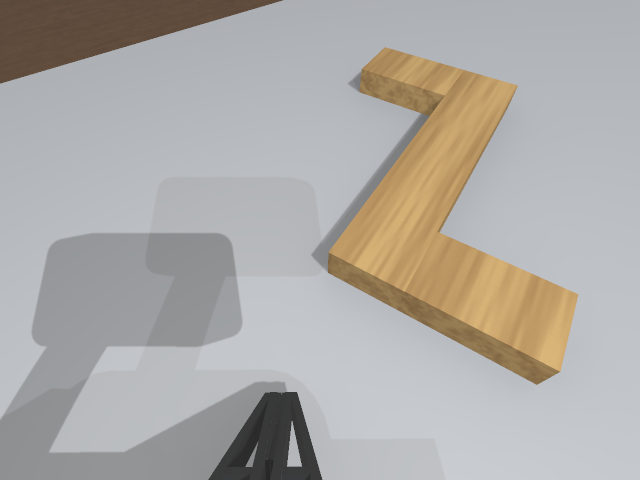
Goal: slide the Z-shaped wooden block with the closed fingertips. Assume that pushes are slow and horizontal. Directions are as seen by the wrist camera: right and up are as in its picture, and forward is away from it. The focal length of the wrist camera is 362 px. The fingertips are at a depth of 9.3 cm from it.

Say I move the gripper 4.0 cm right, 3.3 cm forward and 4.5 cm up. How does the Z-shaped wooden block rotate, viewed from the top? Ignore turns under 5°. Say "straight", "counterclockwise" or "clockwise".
straight
